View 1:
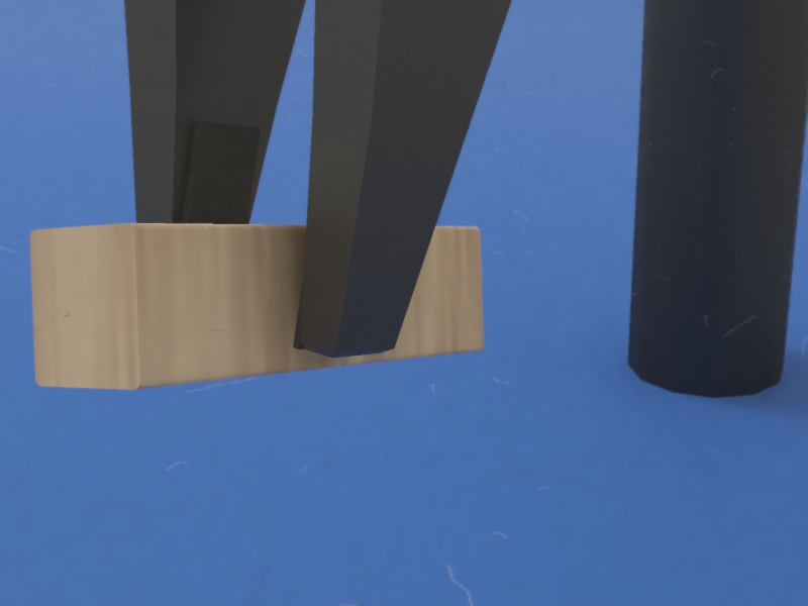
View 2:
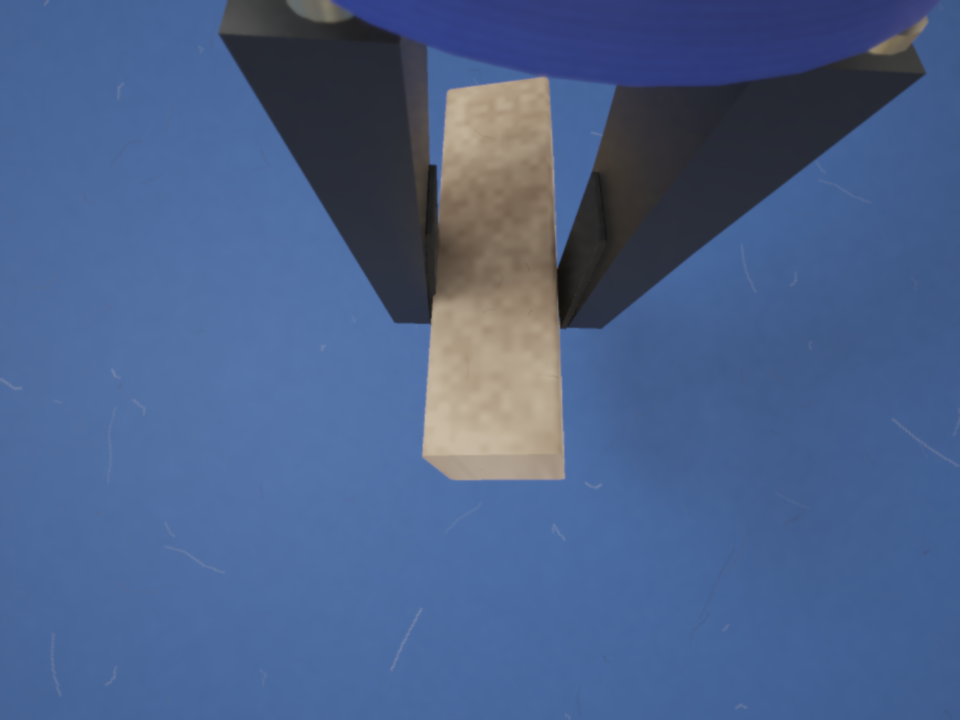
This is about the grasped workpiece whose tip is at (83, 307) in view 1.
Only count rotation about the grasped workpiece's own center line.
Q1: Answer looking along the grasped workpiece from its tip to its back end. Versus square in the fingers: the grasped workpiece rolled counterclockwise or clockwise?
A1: counterclockwise
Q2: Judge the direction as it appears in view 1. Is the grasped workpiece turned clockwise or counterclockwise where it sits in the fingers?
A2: counterclockwise
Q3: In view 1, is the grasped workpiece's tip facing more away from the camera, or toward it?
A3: toward
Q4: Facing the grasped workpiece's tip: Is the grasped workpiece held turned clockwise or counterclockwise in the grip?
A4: counterclockwise
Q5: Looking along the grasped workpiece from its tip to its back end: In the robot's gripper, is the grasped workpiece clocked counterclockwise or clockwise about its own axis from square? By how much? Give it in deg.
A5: counterclockwise, 13.3°
